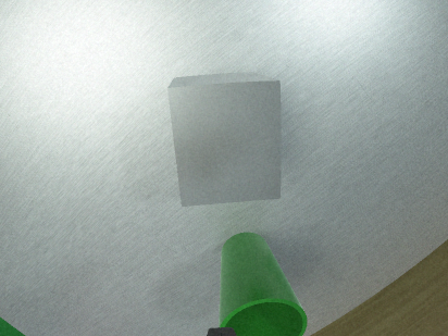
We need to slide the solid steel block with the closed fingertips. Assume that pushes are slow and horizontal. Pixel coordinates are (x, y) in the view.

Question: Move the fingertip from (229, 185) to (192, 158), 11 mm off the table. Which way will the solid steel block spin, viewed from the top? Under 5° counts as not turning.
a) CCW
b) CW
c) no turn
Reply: b
